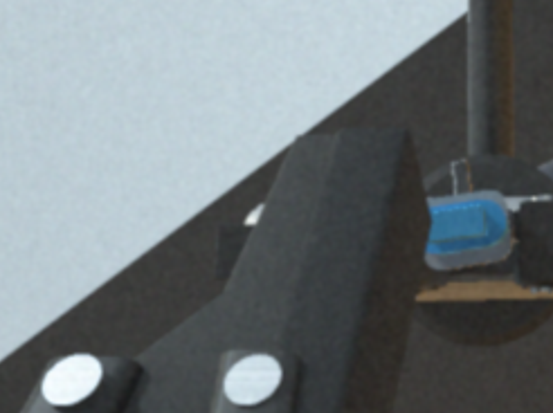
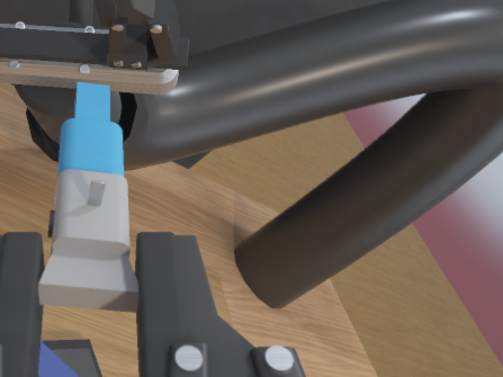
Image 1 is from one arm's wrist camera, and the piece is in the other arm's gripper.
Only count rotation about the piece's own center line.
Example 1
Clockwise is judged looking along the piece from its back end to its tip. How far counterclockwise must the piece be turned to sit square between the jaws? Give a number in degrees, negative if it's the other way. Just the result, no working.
8
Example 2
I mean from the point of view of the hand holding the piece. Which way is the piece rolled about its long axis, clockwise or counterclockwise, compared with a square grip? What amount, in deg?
8° clockwise
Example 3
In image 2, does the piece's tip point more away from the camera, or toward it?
away
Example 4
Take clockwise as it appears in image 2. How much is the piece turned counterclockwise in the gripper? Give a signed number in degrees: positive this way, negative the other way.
-8
